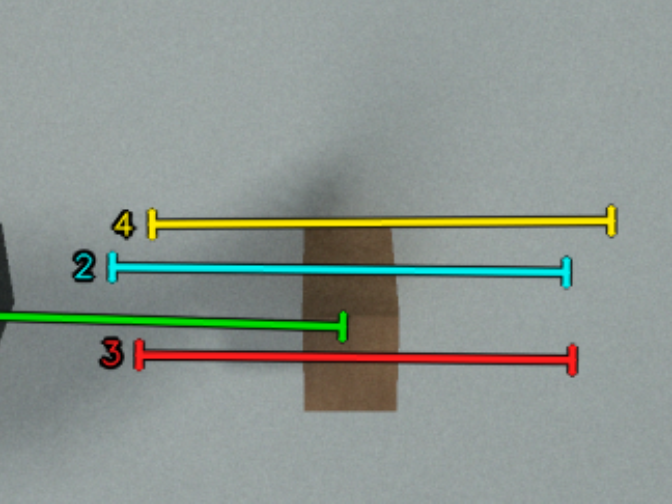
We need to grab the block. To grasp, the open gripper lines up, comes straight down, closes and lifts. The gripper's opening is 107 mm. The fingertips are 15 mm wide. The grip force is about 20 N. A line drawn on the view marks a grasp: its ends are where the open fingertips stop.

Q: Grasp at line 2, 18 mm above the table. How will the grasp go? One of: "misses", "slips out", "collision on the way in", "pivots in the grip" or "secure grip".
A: secure grip
